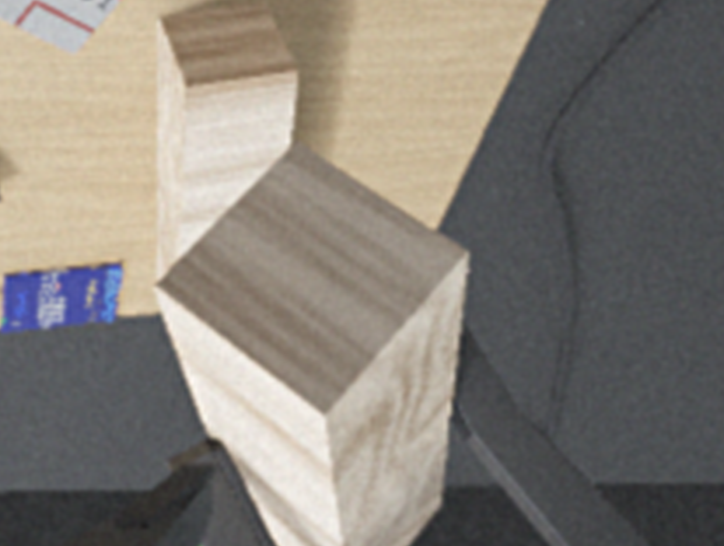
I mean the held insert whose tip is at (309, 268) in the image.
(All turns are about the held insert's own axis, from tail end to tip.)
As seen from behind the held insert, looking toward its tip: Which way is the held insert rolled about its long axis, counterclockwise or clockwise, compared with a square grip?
Clockwise

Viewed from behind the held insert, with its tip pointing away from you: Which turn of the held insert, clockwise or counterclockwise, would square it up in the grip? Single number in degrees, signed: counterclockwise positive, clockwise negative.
20

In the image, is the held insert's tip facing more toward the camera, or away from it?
Toward
